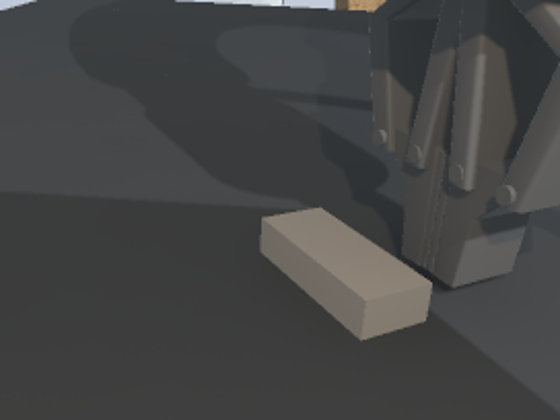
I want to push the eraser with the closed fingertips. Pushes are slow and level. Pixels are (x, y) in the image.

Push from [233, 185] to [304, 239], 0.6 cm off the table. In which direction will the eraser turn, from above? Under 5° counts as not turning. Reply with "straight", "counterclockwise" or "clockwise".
straight

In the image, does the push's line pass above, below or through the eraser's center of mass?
Through it

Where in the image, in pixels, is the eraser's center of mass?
[337, 265]

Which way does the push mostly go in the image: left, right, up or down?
right
